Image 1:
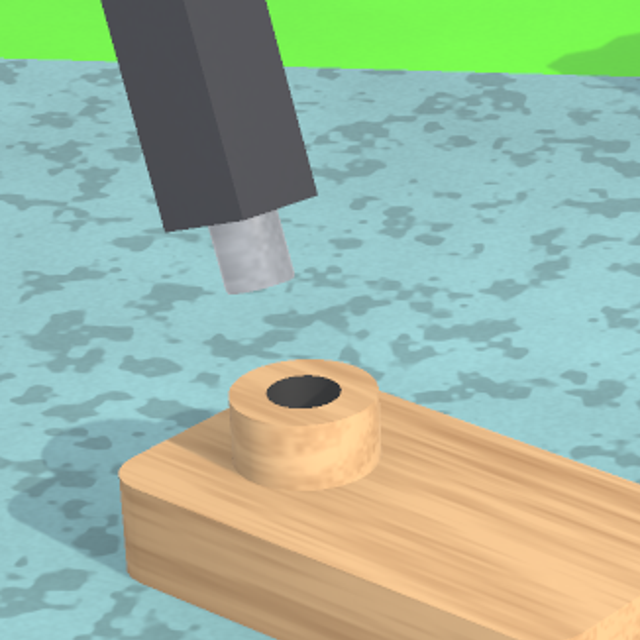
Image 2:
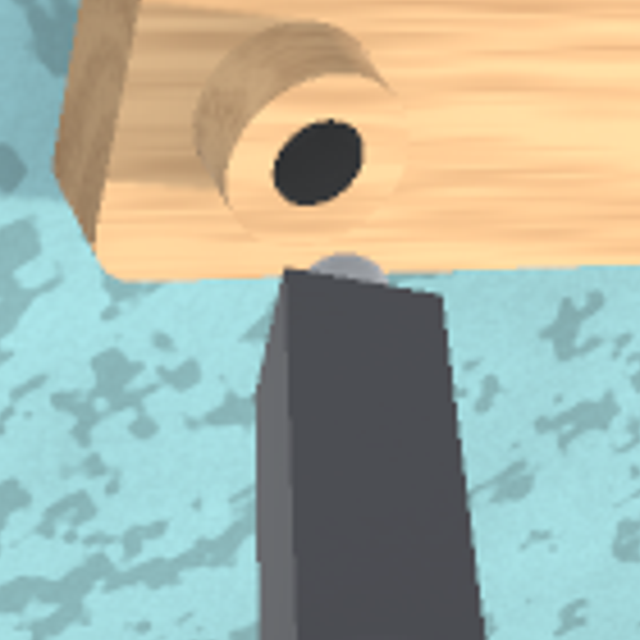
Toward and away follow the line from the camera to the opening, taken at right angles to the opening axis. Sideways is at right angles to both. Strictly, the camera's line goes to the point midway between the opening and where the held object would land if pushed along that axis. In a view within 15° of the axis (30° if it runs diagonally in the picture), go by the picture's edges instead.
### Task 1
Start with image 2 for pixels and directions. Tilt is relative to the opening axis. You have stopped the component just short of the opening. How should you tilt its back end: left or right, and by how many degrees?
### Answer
Right, 13°

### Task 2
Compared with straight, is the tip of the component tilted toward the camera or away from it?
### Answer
The tip is tilted 18° away from the camera.

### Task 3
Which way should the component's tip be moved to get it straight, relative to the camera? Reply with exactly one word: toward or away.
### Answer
toward

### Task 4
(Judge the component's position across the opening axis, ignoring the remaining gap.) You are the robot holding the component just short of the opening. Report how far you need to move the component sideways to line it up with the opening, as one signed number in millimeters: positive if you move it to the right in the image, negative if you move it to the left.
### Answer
+3.2 mm

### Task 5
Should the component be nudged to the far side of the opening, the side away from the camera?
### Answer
No

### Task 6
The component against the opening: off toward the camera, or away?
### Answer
away

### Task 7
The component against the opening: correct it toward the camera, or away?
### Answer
toward the camera
